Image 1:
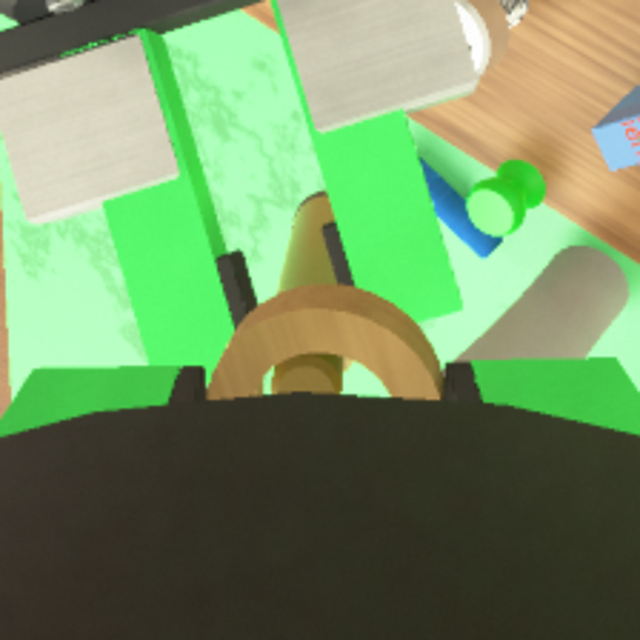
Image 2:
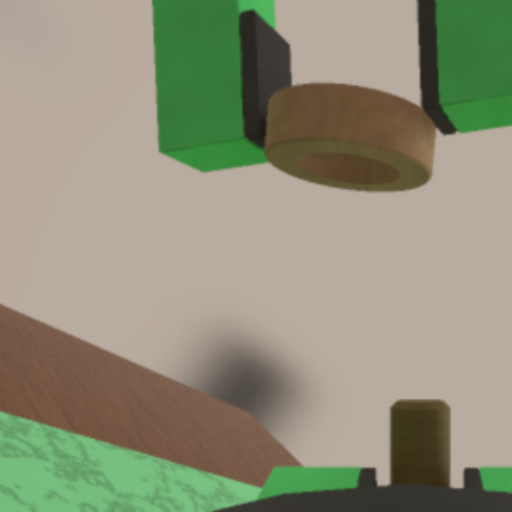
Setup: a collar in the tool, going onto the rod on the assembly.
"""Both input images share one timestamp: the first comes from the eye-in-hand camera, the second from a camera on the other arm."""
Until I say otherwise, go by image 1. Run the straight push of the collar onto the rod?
Not yet. Swing the collar's rear end 5° right, pivoting on its leading end. Move the collar 3 mm left and 16 mm to the far side. Then slide it straight on.
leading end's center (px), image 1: [331, 388]
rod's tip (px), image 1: [305, 392]
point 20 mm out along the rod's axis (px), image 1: [294, 475]
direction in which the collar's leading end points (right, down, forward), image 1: [0.13, -0.25, 0.96]
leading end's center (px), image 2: [349, 169]
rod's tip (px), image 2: [420, 400]
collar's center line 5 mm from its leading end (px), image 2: [352, 130]
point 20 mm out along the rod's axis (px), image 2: [420, 268]
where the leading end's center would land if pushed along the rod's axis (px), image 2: [350, 406]
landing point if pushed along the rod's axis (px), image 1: [340, 277]
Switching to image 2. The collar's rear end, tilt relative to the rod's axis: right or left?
right
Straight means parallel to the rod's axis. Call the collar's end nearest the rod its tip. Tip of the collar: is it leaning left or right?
Left.
